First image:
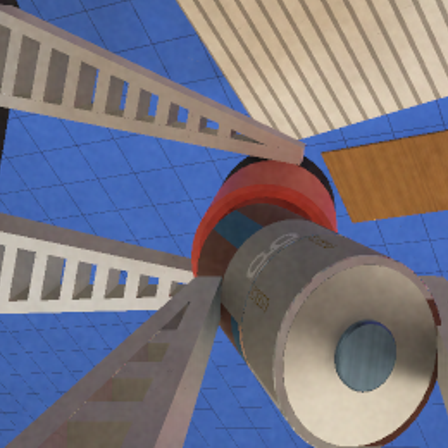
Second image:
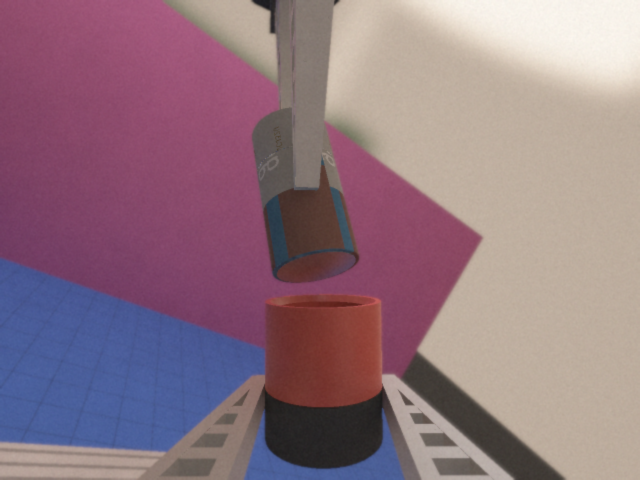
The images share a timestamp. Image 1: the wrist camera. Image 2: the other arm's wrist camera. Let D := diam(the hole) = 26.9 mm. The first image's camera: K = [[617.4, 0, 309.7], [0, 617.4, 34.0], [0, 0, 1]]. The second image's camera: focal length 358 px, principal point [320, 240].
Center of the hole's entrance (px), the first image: [265, 258]
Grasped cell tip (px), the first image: [257, 265]
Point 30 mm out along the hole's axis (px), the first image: [251, 322]
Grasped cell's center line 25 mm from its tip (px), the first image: [299, 300]
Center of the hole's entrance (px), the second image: [322, 300]
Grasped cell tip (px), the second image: [316, 268]
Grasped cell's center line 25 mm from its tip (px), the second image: [301, 195]
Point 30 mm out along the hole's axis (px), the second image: [322, 199]
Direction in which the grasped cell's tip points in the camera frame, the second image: [0.19, 0.90, -0.40]
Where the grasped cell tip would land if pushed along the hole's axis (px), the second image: [316, 300]
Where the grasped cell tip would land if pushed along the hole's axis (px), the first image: [261, 249]

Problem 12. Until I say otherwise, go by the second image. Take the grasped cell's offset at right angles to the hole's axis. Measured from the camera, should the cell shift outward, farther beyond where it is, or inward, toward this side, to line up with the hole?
Outward

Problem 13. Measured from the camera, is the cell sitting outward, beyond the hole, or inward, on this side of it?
Inward

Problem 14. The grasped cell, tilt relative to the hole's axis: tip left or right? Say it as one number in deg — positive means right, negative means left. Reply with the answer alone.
11

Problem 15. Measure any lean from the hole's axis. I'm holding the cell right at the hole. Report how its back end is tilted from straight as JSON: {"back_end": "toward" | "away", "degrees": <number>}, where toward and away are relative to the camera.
{"back_end": "away", "degrees": 21}

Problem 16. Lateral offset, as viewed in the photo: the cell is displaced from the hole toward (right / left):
Left
